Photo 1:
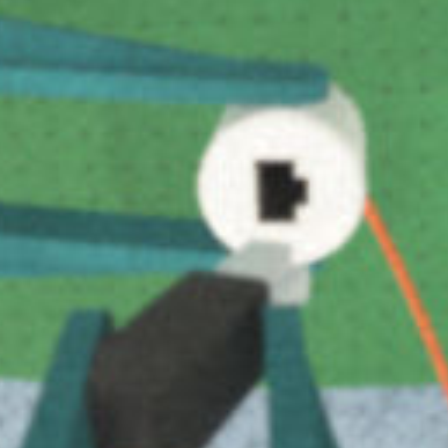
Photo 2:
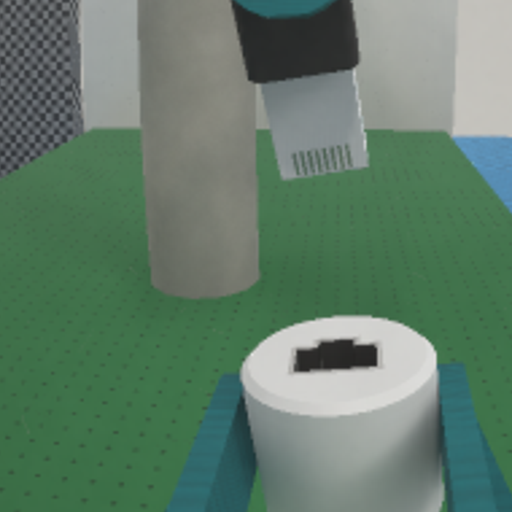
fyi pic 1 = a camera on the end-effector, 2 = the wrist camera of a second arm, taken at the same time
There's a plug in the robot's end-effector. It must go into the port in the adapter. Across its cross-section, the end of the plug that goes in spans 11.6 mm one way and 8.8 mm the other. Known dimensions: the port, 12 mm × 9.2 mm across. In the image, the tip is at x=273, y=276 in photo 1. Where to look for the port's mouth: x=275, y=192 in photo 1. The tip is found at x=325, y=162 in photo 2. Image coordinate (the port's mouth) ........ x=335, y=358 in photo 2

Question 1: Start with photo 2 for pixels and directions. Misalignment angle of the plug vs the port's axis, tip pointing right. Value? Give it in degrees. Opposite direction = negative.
5.6

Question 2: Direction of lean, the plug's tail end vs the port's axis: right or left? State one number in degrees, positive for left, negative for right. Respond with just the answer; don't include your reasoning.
5.6

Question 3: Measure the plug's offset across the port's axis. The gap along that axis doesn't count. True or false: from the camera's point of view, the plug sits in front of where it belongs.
False

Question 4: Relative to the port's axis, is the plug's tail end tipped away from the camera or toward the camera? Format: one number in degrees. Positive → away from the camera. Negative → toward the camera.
-16.0
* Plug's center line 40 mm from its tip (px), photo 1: x=138, y=411
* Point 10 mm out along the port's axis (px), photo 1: x=270, y=216
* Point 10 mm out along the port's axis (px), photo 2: x=329, y=296
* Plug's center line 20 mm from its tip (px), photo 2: x=298, y=23
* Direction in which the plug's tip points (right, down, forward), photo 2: [0.12, 0.86, 0.50]
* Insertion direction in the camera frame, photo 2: [0.06, 0.97, 0.23]
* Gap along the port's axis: 28.8 mm
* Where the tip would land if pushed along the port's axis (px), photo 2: x=343, y=351
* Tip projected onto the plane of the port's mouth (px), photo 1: x=287, y=198
